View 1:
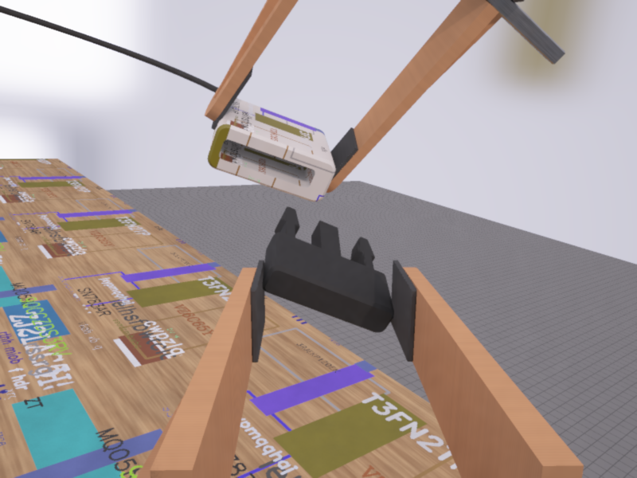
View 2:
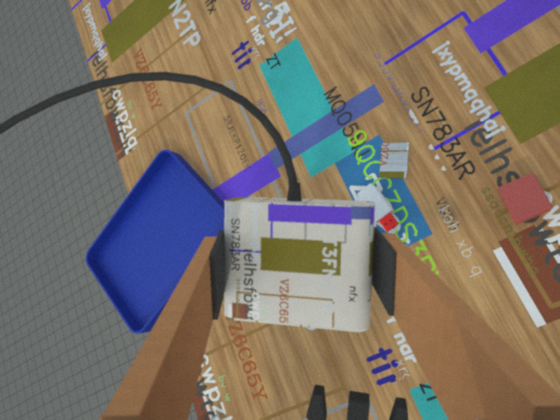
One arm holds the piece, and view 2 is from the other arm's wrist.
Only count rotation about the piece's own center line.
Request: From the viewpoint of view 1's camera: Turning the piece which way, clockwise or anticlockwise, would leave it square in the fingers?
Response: anticlockwise

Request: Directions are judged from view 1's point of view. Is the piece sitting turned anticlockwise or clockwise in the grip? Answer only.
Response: clockwise

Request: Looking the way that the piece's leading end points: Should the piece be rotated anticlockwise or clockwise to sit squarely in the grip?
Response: anticlockwise

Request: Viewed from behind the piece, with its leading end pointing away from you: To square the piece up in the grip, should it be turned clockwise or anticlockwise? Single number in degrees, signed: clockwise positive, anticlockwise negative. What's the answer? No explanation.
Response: -25
